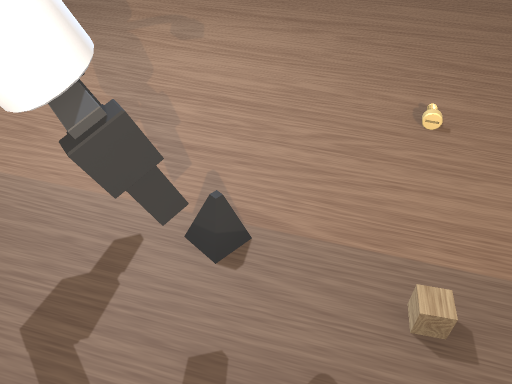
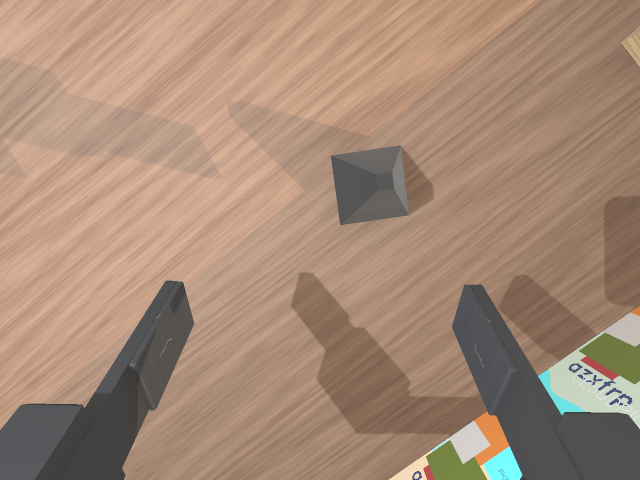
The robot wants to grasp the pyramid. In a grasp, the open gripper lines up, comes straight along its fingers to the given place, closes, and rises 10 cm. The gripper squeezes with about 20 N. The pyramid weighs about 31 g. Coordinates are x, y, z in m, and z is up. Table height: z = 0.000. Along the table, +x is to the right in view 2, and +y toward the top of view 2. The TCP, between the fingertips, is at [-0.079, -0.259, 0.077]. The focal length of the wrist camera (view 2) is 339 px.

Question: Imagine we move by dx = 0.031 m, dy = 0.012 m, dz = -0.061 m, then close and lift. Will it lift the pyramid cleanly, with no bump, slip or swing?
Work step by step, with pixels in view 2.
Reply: Open fingertips: [286, 248] and [471, 250]
Their height above the table: 0.016 m
Way in: clear.
Between the pads: nothing. They close 0.014 m short of it.
Answer: No

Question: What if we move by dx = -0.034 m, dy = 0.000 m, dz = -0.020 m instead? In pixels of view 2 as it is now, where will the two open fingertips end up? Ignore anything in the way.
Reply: [132, 288] and [363, 291]

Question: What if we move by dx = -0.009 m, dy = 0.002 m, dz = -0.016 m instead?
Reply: [182, 287] and [422, 290]

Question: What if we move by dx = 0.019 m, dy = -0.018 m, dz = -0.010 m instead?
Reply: [244, 337] and [490, 341]

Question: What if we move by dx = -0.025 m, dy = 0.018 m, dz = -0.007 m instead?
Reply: [133, 254] and [389, 257]

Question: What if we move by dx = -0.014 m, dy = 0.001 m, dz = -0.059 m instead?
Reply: [205, 268] and [390, 270]

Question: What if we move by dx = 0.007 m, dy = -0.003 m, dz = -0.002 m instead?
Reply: [208, 308] and [472, 311]

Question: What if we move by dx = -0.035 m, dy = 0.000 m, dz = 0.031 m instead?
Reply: [30, 334] and [378, 339]
